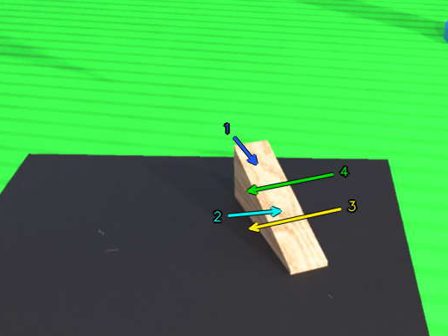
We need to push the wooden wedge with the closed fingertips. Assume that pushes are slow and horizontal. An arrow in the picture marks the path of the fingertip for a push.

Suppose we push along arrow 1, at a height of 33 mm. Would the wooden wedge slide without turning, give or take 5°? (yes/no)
yes
